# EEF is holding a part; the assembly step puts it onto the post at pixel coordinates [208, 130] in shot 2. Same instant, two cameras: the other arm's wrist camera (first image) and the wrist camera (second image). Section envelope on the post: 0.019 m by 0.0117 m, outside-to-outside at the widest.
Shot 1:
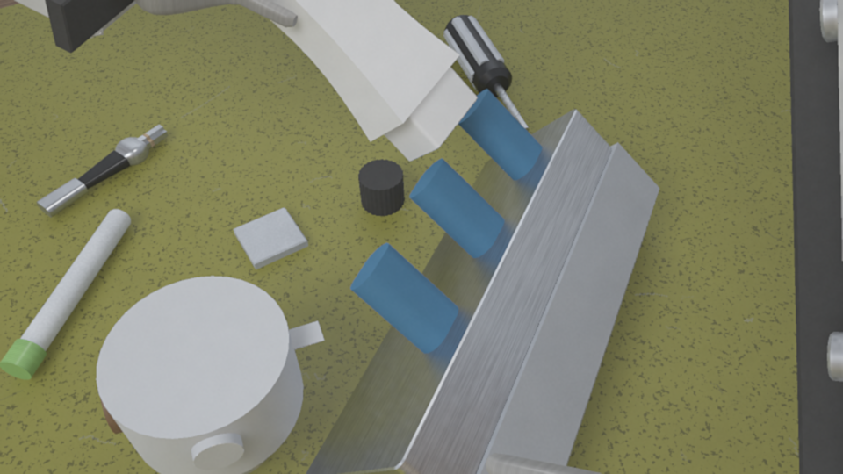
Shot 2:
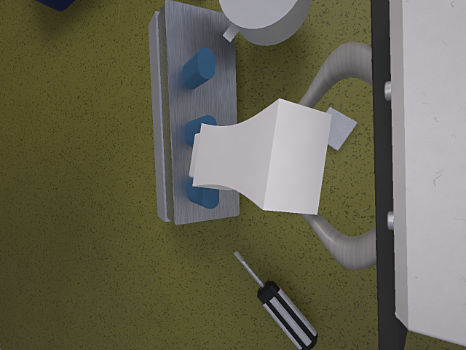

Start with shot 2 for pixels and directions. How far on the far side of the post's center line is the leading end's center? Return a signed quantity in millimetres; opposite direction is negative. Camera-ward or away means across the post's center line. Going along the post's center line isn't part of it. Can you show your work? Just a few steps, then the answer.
Shot 2: leading end at (206, 157), post at (208, 130)
Shot 1: leading end at (443, 129), post at (426, 177)
Let g be the gap along the axis, d the offset away from shot 2's camera, and s the offset downward in shot 2
s ≈ 16.9 mm
In shot 2 it looks -5.2 mm out along the axis: 0.4 g + 0.91 d - 0.11 s = -5.2
In shot 1 it looks 7.2 mm out along the axis: 0.98 g + 0.15 d + 0.16 s = 7.2
Solving: g = 5.5 mm, d = -6.1 mm
So: -6.1
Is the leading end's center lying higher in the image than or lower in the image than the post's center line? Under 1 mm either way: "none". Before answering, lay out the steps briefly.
Leading end at (206, 157), post at (208, 130)
Gap along the axis ≈ 5.5 mm
Pushed straight on, it lands at (203, 157)
Its miss has a component of 26.7 px down in the image
Scale that way ≈ 1.58 px/mm
Offset = 26.7 / 1.58 = 16.9 mm
So: Lower
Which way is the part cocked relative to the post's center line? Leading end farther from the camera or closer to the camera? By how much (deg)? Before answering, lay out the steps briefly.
If it were straight, the part would be seen about 23° from end-on
It's seen about 20° from end-on
Its tail end leans 23 - 20 = 3° closer to the camera, so its leading end points farther from the camera
So: 3° farther
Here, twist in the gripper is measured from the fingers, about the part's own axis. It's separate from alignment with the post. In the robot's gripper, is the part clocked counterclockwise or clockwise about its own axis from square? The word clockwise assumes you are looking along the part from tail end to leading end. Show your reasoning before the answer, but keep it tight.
Across its leading end, its midline runs from (203, 179) to (209, 136)
Square in the fingers, that would run from (207, 179) to (205, 135)
So it's rolled about 11° clockwise
So: Clockwise
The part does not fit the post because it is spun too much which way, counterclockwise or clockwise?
clockwise
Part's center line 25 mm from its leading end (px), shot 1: (393, 75)
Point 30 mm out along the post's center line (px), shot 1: (361, 115)
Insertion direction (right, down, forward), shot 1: [0.70, 0.66, 0.27]
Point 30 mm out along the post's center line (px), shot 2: (230, 125)
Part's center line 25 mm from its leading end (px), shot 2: (222, 158)
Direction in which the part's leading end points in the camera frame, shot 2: [-0.43, -0.06, 0.90]
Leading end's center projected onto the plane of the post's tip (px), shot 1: (454, 140)
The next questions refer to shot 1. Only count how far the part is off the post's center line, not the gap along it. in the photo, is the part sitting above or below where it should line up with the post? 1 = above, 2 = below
1
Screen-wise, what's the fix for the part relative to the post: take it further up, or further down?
Take it further down on the screen.
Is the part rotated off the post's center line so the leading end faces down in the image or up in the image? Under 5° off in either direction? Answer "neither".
neither
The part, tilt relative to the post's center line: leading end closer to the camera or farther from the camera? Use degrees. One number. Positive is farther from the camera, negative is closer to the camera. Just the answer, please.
+1
